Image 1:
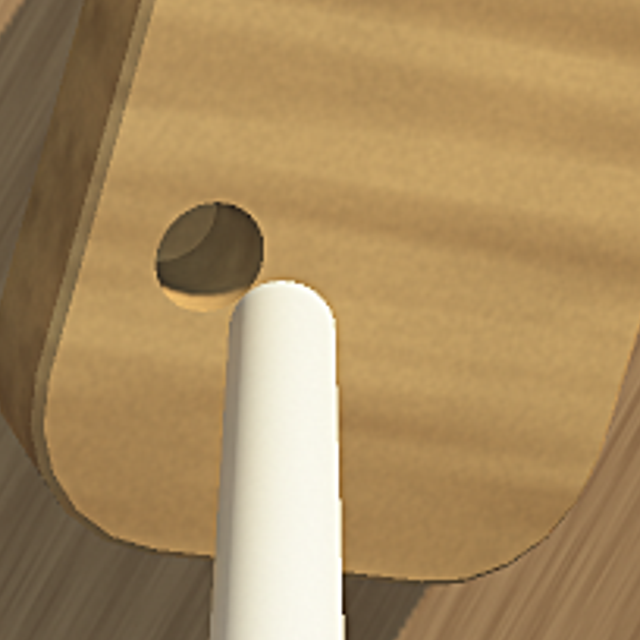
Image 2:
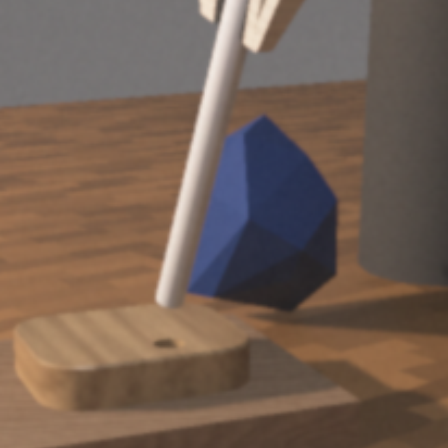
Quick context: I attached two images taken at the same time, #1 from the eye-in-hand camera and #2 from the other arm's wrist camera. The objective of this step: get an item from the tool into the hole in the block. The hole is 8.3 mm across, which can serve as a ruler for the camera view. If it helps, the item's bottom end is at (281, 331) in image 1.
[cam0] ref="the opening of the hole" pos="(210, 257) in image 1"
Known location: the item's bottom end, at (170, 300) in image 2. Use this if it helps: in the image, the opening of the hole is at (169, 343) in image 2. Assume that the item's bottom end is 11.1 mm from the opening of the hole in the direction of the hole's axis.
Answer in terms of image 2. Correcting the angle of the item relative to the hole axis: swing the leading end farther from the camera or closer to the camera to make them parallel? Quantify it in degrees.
17° closer
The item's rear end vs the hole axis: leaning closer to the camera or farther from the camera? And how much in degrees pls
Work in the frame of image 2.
17° closer
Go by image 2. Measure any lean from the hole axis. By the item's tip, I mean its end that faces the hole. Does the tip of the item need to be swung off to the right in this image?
Yes.
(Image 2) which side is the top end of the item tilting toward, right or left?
right
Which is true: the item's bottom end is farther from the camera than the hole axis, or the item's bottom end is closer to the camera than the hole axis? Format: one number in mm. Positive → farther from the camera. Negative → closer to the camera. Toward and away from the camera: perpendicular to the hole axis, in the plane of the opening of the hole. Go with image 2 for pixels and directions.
1.9
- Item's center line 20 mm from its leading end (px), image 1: (279, 456)
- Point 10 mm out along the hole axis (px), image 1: (258, 308)
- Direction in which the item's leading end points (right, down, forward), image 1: [0.01, -0.24, 0.97]
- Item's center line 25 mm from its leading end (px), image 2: (190, 217)
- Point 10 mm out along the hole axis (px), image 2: (168, 306)
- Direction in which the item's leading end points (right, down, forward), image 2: [-0.22, 0.78, 0.58]
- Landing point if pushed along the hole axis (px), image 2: (170, 341)
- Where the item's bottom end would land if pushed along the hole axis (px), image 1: (227, 273)
